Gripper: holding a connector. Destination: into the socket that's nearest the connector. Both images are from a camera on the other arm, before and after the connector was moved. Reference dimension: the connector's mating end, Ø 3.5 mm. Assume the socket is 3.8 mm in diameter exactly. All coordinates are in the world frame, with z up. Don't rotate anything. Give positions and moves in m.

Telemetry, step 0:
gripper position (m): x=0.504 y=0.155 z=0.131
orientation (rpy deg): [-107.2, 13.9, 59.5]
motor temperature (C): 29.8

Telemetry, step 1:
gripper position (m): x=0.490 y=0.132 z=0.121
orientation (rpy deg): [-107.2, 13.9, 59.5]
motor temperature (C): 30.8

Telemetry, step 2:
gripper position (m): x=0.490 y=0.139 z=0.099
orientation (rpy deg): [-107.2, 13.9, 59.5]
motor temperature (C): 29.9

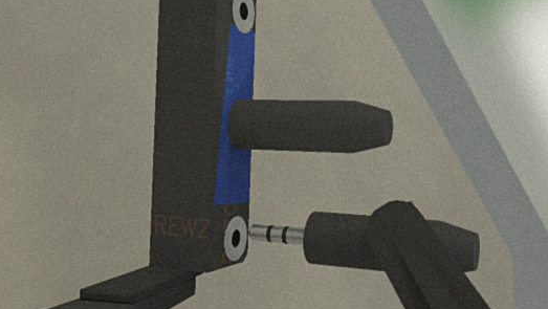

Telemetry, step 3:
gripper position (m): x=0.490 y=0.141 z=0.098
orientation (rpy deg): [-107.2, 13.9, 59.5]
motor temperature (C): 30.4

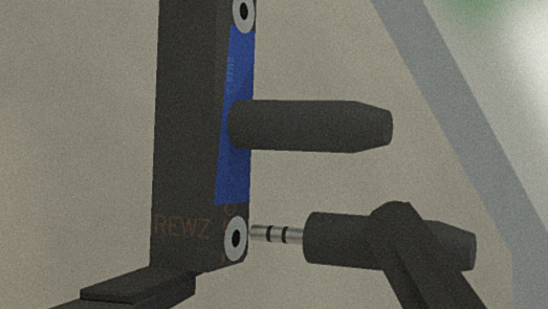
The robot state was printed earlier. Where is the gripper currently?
x=0.490 y=0.141 z=0.098

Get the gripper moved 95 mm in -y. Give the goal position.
x=0.490 y=0.046 z=0.098

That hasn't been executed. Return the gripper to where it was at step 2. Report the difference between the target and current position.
x=0.000 y=-0.002 z=0.001
